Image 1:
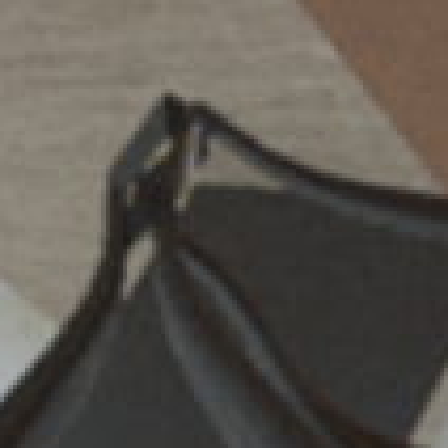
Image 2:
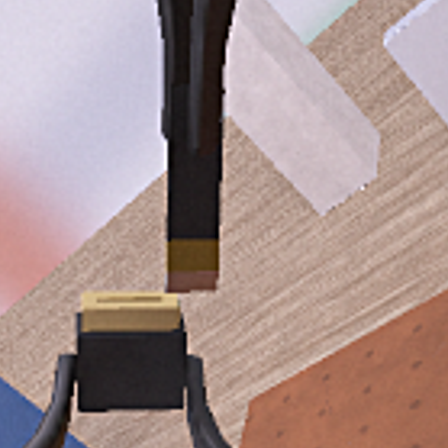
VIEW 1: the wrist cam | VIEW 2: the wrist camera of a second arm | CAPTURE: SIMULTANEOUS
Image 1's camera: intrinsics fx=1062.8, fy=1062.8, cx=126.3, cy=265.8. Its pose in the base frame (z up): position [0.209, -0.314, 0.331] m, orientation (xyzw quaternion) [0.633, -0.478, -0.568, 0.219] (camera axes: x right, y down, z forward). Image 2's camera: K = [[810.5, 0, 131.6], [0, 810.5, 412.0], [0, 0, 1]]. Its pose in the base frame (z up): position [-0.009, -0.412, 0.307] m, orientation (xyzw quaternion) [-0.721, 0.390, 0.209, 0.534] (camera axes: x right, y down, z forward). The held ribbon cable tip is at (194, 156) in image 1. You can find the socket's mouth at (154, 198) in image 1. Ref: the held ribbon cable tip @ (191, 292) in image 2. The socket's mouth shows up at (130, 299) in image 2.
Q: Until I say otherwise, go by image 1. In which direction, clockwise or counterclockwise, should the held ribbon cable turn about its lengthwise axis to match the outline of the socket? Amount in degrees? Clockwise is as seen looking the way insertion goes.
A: clockwise, 27°
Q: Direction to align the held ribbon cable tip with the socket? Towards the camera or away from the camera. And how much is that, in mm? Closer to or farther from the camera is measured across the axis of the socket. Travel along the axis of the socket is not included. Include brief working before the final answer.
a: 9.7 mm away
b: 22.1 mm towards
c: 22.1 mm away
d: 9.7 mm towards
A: Image 1: tip at (194, 156), socket at (154, 198)
Image 2: tip at (191, 292), socket at (130, 299)
Let g be the gap along the axis, d the offset away from image 1's camera, and s the offset to the right in image 1
s ≈ 7.3 mm
In image 1 it looks -7.9 mm out along the axis: 0.49 g + 0.87 d - 0.03 s = -7.9
In image 2 it looks 1.5 mm out along the axis: 0.89 g - 0.28 d - 0.36 s = 1.5
Solving: g = 1.6 mm, d = -9.7 mm
So: a
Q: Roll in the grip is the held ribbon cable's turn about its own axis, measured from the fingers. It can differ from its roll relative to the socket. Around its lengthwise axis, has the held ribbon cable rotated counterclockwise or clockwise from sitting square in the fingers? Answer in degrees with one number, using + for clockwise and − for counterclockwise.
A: 8
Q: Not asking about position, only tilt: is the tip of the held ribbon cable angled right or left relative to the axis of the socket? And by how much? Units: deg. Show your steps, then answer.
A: Tip at (194, 156)
30 mm back along its center line: (145, 203)
If it were straight, that would be at (196, 242)
The difference has a component of 51.4 px left
At about 6.31 px/mm, that's 51.4 / 6.31 = 8.1 mm
Its rear end leans asin(8.1 / 30) = 16° that way, so its tip points right
So: right, 16°
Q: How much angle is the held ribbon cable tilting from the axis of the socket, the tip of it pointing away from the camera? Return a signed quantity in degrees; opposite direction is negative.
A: 12
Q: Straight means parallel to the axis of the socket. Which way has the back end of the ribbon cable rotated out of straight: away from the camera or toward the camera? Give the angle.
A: Toward the camera, 12°
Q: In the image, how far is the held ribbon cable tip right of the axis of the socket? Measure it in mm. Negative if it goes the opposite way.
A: 7.3
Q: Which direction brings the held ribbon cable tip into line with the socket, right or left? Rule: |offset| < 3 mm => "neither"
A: left
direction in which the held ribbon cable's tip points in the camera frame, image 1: [0.31, -0.34, 0.89]
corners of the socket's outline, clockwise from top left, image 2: (97, 298), (162, 297), (163, 299), (97, 300)
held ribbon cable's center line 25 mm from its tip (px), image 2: (195, 159)
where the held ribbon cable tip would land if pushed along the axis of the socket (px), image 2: (191, 299)
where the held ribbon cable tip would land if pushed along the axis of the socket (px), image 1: (194, 152)
